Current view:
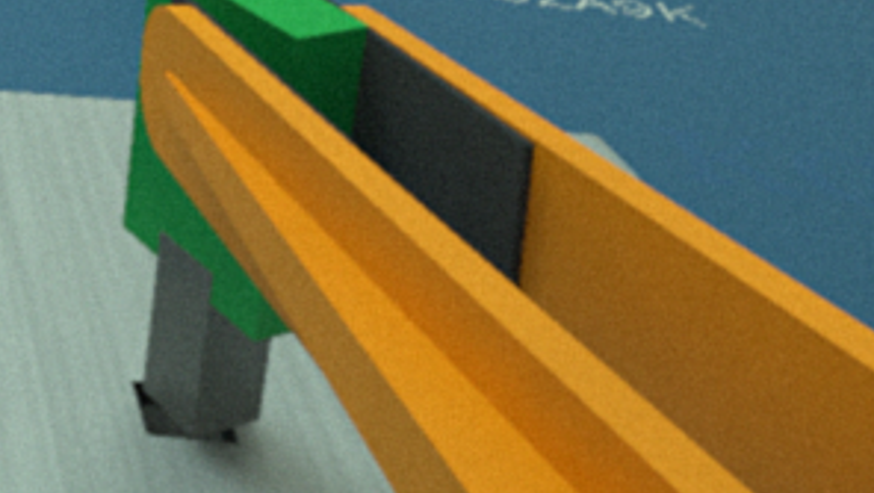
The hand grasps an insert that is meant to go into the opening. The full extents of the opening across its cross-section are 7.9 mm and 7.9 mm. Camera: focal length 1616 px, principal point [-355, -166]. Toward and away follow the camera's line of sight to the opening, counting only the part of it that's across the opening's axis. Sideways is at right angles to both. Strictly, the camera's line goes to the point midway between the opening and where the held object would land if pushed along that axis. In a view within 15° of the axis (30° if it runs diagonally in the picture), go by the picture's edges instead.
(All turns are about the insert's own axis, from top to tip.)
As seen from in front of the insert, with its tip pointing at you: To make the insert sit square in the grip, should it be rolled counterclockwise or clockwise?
Counterclockwise

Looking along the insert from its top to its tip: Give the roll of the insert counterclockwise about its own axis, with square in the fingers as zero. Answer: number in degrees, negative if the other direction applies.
19
